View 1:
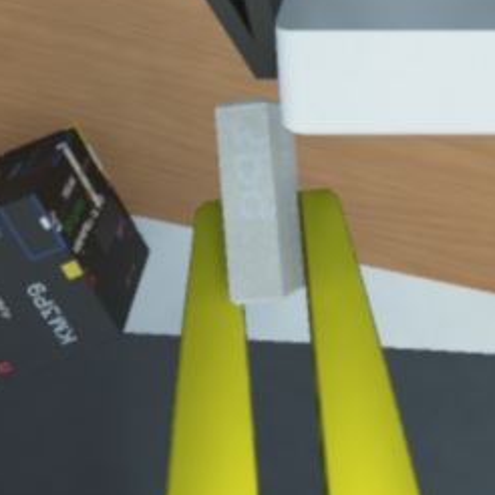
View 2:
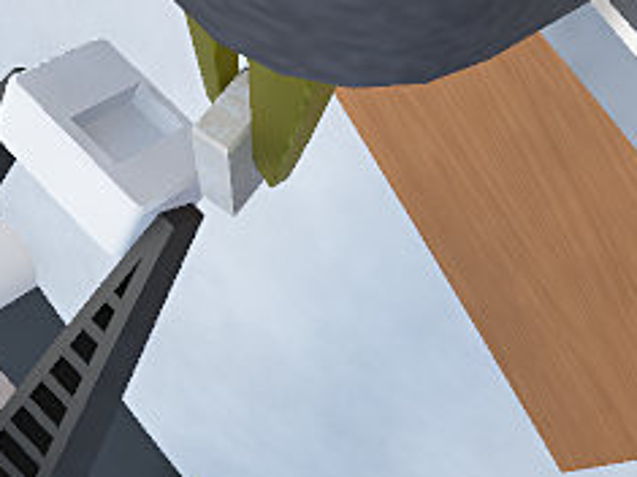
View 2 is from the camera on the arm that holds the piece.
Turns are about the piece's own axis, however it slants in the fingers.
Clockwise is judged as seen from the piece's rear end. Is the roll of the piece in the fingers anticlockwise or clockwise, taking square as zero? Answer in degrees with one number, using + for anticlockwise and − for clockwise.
21
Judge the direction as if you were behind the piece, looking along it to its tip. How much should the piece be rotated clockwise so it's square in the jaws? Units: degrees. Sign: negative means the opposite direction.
21
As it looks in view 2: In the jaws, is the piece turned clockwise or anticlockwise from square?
Anticlockwise
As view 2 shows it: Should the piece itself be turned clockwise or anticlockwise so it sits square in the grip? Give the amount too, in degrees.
21 deg clockwise
